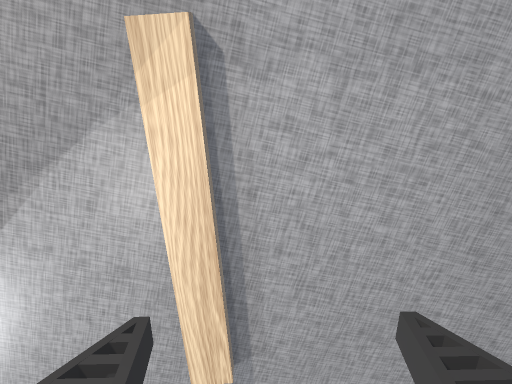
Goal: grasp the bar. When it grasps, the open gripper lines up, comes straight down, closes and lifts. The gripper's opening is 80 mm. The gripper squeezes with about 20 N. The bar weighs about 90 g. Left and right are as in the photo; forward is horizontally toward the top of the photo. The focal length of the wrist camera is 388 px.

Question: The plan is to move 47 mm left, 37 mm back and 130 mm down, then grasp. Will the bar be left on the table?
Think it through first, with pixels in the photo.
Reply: Open fingertips: [130, 232] and [251, 231]
Their height above the table: 9 mm
Way in: clear.
The fingers overlap it by 8 mm from their tips.
Width at the pads: 33 mm
Once gripped, the pads press on it head-on.
Weight: about 90 g
Center of mass: [191, 231], 0 mm horizontally from the middle of where it's gripped
The pads can hold that.
Answer: No.

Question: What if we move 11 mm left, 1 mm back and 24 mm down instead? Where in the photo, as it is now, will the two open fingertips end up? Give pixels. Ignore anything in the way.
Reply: [137, 286] and [346, 282]

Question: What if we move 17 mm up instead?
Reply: [137, 375] and [419, 368]

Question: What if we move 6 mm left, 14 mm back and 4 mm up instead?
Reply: [134, 372] and [376, 367]

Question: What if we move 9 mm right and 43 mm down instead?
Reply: [195, 256] and [382, 253]

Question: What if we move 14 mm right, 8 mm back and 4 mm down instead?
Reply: [198, 338] and [429, 333]
